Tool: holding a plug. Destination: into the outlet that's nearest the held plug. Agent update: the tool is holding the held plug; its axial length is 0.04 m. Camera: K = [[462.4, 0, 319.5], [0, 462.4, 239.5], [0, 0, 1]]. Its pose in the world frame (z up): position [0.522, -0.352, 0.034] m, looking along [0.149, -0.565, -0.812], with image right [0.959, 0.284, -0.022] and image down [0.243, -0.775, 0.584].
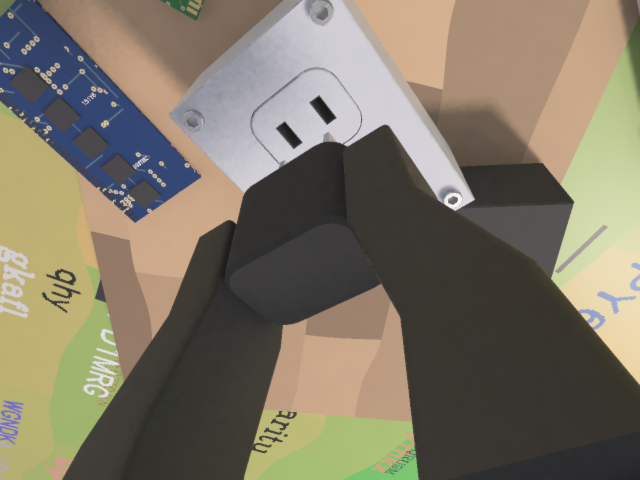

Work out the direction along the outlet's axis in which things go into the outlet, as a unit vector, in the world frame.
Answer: [0.00, 0.00, -1.00]

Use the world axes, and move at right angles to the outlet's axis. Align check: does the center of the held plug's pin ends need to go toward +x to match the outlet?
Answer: no

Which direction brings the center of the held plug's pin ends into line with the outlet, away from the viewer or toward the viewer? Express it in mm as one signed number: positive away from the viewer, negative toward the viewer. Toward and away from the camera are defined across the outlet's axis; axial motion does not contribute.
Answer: 3.9

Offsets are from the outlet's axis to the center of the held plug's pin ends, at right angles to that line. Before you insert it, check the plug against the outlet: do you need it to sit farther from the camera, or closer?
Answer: Farther

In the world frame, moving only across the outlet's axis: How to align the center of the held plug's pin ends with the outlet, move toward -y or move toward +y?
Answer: -y

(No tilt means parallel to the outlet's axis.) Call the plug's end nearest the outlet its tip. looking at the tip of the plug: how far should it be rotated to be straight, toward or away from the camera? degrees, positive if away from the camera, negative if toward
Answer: +5°

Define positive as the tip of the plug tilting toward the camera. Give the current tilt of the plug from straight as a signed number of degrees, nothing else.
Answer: 5

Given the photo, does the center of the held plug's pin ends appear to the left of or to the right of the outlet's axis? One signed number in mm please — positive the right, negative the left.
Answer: 2.4

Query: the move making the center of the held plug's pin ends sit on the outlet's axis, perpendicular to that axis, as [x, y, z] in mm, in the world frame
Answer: [-1.7, -4.3, 0.0]

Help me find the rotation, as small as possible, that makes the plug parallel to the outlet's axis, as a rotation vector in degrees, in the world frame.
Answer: [-5, -2, 0]

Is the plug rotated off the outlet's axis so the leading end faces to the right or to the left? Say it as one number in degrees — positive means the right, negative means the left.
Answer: -1
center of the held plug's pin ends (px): [311, 156]
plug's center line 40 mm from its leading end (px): [305, 278]
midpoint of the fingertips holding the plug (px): [312, 219]
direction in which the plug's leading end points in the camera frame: [0.01, -0.66, 0.75]
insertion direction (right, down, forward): [0.02, -0.58, 0.81]
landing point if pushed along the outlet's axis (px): [315, 111]
